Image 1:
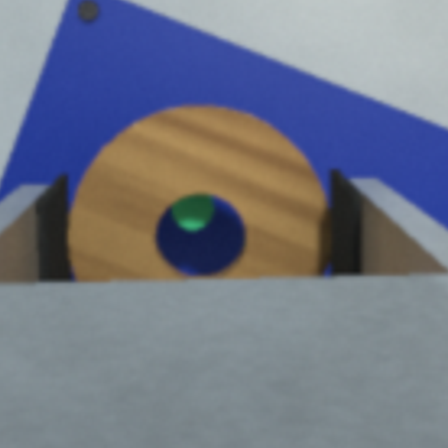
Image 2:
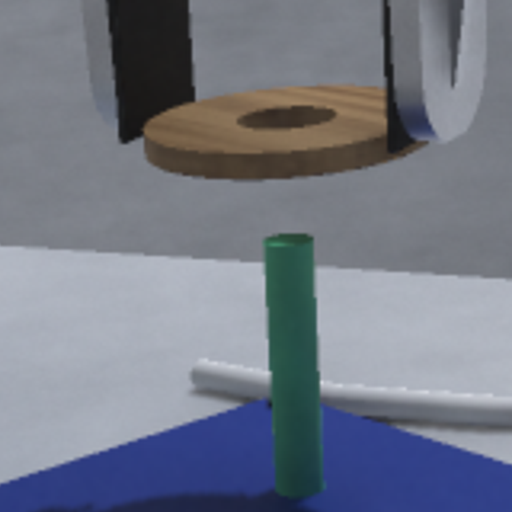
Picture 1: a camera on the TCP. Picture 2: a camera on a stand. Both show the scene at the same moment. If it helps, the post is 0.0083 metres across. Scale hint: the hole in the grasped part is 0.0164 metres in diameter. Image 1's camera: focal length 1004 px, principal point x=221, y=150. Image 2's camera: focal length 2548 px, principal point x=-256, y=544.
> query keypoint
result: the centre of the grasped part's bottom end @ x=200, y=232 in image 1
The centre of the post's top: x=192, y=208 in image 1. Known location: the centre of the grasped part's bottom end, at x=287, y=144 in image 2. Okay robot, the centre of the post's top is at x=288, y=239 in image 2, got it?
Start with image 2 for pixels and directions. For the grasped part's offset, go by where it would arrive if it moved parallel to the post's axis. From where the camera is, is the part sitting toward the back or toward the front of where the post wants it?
front

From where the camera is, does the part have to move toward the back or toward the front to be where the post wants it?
back

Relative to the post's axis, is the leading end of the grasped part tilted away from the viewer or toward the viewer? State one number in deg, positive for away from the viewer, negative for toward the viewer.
0.1

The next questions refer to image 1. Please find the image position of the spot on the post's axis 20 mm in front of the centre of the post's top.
x=193, y=231

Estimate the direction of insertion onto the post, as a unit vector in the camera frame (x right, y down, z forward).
[-0.03, -0.15, 0.99]

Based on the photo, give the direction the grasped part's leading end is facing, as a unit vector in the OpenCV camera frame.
[-0.03, -0.15, 0.99]

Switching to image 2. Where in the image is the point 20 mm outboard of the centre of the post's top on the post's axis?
x=282, y=122

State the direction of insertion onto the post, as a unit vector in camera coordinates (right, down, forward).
[0.12, 0.93, 0.36]

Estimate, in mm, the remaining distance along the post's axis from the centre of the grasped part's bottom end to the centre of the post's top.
17 mm

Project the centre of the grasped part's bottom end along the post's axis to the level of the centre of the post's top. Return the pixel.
x=292, y=242

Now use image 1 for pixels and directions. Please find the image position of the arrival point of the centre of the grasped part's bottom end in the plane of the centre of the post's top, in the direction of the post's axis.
x=199, y=213
